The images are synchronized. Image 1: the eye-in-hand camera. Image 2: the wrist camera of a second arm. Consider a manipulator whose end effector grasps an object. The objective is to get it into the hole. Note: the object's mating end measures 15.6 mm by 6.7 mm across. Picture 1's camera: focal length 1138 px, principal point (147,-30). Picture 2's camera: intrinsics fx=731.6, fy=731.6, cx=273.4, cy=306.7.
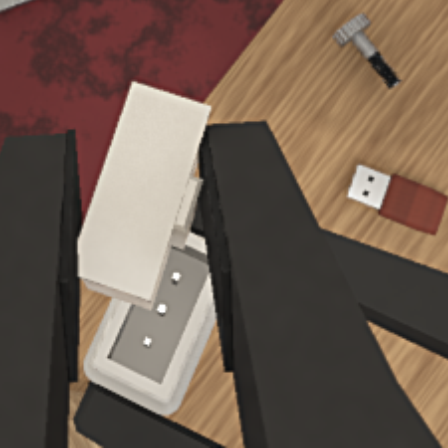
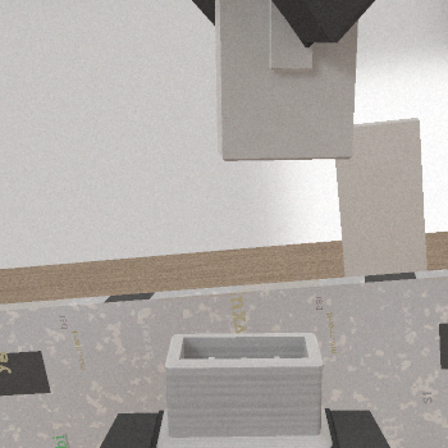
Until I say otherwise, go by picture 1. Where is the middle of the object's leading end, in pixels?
(143,225)
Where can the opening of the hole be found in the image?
(161,307)
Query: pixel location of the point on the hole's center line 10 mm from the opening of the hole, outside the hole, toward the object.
(162,300)
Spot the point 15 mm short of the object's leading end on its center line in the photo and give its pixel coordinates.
(142,201)
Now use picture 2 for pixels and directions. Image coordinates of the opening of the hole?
(244,347)
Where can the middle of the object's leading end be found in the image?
(283,156)
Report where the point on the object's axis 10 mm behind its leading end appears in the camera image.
(284,70)
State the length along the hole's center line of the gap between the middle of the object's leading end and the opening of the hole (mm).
23.5
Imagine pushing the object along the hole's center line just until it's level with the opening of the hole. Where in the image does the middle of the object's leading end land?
(281,334)
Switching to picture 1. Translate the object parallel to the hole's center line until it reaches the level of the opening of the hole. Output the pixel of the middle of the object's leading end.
(146,253)
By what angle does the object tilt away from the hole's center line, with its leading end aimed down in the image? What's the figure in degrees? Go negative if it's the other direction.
0
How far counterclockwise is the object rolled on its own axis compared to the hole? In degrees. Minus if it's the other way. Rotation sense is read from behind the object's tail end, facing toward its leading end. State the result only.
7
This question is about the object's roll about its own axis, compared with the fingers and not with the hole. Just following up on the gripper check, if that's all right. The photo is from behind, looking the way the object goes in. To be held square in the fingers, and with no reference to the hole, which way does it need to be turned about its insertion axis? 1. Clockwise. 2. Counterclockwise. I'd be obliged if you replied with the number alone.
2
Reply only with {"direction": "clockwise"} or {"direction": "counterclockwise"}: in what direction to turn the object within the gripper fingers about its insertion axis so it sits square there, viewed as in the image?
{"direction": "counterclockwise"}
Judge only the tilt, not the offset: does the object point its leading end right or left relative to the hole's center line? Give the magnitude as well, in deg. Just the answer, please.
0 deg
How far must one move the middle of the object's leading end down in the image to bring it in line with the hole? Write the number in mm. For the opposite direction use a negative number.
6.4
